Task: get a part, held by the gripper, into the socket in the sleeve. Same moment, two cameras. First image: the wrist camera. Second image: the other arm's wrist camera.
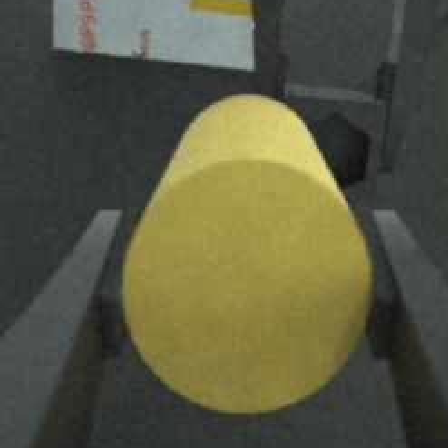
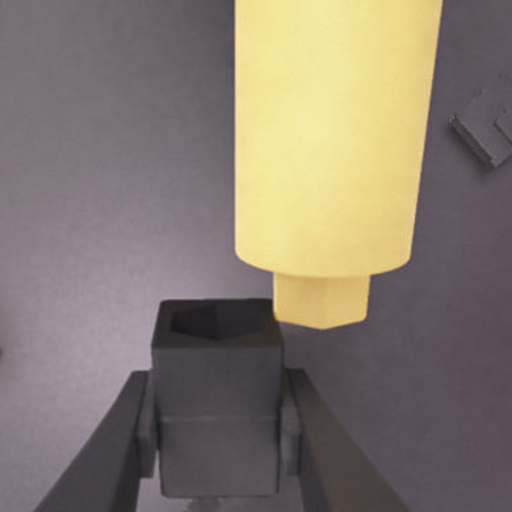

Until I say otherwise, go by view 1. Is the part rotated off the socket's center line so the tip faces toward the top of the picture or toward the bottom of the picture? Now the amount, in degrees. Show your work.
Tip at (246, 163)
50 mm back along its center line: (246, 232)
If it were straight, that would be at (246, 232)
The difference has a component of 0.0 px toward the top of the picture
At about 8.01 px/mm, that's 0.0 / 8.01 = 0.0 mm
Its tail end leans asin(0.0 / 50) = 0° that way
Final answer: 0 degrees

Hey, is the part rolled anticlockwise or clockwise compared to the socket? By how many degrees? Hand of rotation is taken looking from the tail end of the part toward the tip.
3 degrees clockwise

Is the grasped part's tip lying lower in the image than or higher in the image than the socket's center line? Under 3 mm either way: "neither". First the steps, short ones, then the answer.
Tip at (246, 163), socket at (331, 155)
Gap along the axis ≈ 0.1 mm
Pushed straight in, it lands at (246, 163)
Its miss has a component of 8.5 px toward the bottom of the picture
Scale that way ≈ 5.66 px/mm
Offset = 8.5 / 5.66 = 1.5 mm
Final answer: neither

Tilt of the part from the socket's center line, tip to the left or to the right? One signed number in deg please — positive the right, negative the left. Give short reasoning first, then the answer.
Tip at (246, 163)
50 mm back along its center line: (246, 232)
If it were straight, that would be at (246, 232)
The difference has a component of 0.0 px to the right
At about 8.25 px/mm, that's 0.0 / 8.25 = 0.0 mm
Its tail end leans asin(0.0 / 50) = 0° that way
Final answer: 0

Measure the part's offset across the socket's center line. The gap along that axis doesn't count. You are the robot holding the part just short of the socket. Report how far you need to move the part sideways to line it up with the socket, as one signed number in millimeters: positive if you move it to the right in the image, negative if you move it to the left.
+14.8 mm
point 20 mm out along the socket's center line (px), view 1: (343, 175)
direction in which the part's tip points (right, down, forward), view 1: [0.02, -0.28, 0.96]
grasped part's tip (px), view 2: (317, 311)
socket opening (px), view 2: (217, 321)
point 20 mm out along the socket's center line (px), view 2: (214, 172)
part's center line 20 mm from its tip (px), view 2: (326, 166)
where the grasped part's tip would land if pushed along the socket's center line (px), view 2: (317, 312)
